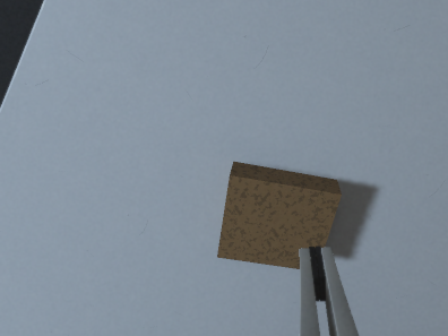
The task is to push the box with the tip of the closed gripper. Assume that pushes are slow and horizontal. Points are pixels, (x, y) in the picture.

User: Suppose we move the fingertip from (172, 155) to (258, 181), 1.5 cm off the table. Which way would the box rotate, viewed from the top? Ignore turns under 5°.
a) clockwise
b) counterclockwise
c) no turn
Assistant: a
